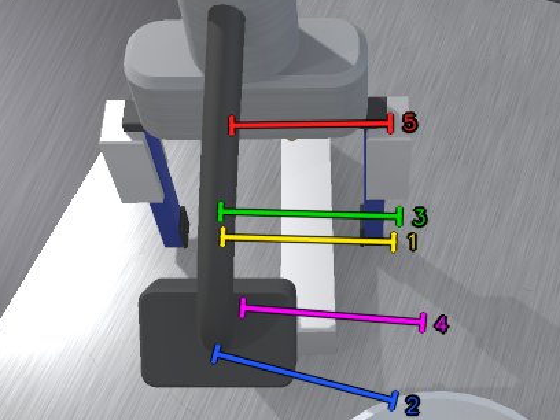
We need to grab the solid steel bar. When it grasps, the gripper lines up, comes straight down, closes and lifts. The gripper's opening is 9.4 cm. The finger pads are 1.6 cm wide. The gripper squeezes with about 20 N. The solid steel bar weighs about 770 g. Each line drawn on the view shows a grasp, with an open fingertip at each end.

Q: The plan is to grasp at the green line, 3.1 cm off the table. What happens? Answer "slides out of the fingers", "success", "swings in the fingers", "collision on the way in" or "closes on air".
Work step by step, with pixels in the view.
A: Open fingertips: (220, 211) and (399, 216)
Way in: clear.
Between the pads: nothing. They close 0.4 cm short of it.
Answer: closes on air
